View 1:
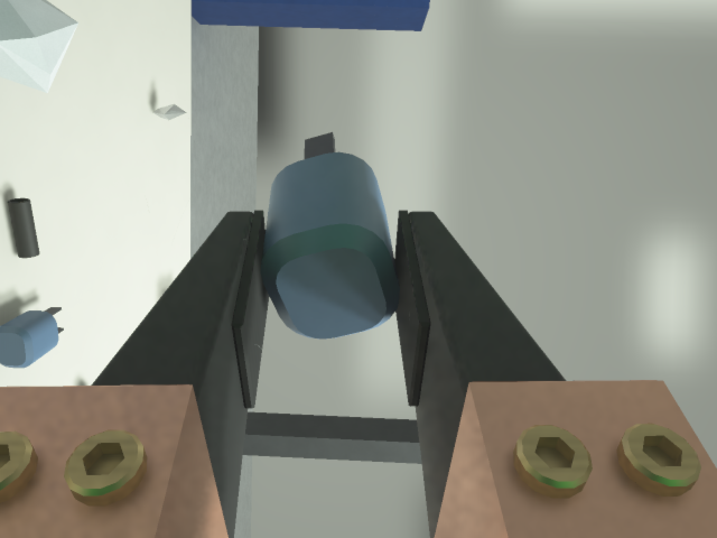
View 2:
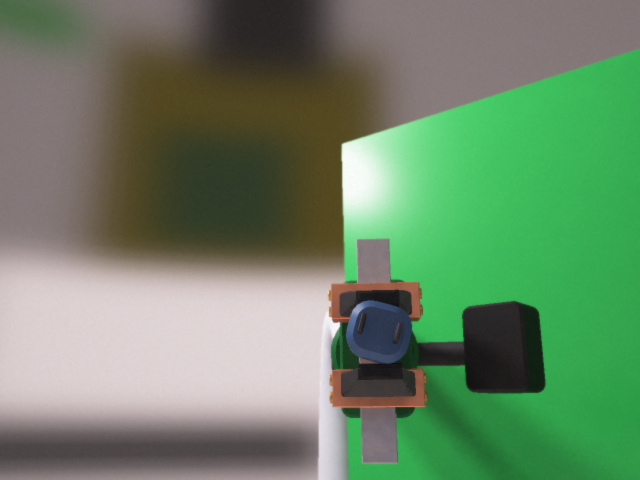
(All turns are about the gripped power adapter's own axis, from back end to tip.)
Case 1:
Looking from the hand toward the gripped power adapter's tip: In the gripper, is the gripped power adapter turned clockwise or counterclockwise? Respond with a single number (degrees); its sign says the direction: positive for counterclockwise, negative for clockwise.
16
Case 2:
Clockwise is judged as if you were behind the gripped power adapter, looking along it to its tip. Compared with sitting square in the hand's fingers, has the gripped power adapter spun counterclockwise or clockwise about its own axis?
counterclockwise
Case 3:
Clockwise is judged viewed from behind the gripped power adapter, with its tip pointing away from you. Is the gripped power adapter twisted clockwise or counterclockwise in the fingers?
counterclockwise
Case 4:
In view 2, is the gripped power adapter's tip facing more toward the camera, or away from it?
toward
